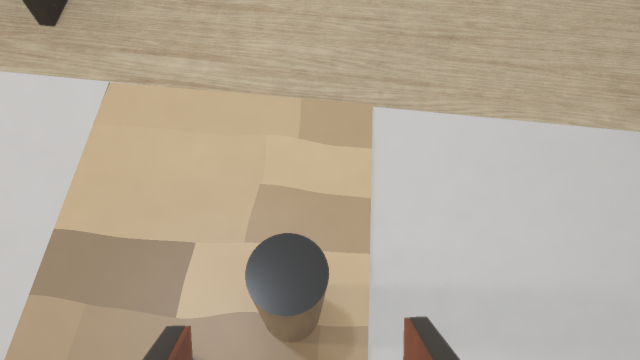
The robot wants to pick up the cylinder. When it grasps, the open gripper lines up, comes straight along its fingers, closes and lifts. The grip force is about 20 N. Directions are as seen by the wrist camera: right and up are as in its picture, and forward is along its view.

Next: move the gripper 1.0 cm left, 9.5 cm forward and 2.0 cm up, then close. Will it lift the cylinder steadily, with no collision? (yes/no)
yes
